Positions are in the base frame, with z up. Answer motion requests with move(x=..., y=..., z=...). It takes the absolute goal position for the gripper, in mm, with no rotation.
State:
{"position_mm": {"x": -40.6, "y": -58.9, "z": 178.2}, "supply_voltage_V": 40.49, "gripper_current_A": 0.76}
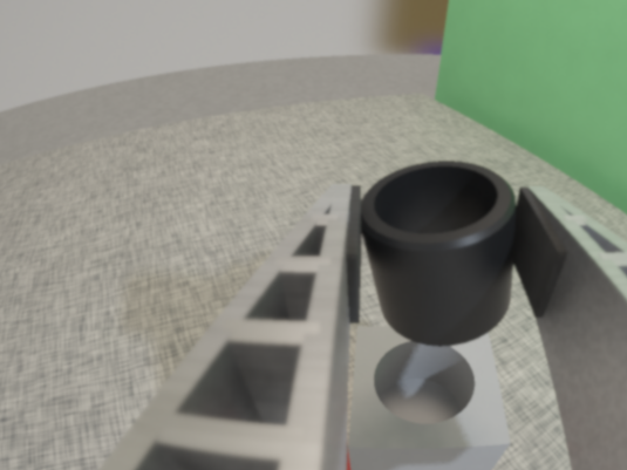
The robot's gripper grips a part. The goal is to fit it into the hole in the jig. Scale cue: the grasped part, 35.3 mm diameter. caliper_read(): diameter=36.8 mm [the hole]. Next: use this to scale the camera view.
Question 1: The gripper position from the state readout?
{"x": -40.6, "y": -58.9, "z": 178.2}
